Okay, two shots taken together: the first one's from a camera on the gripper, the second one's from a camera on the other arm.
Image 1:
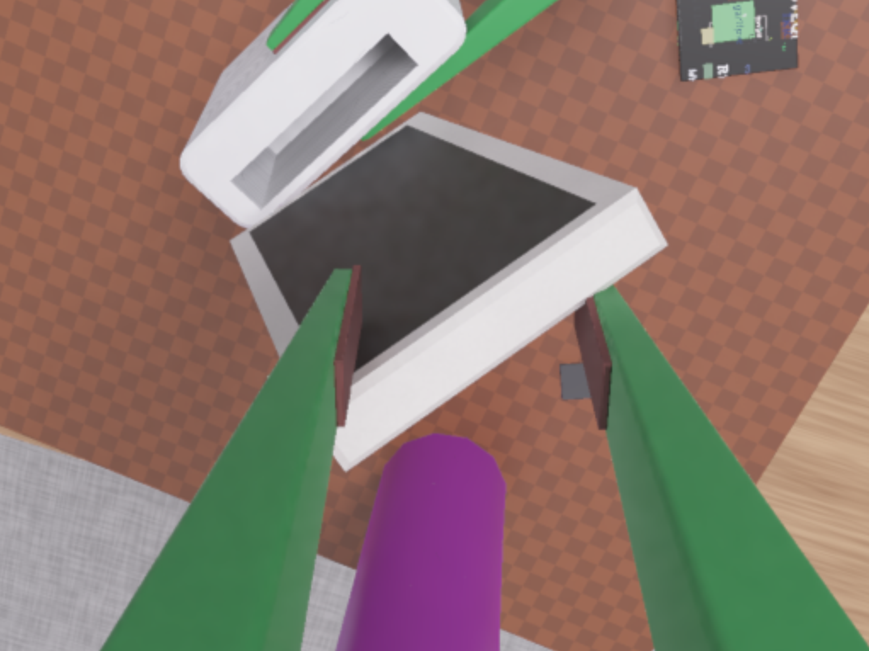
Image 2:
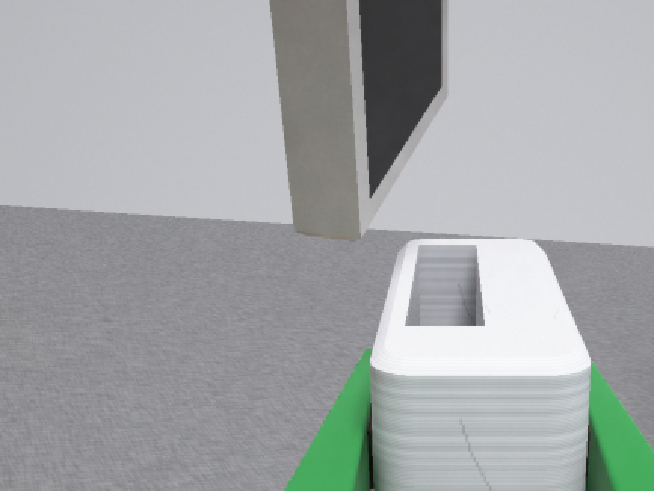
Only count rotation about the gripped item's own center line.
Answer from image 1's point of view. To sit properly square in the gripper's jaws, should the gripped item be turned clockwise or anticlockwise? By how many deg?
clockwise, 32°
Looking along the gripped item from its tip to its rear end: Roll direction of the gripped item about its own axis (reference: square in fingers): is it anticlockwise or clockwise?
clockwise
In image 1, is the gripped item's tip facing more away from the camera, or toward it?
away
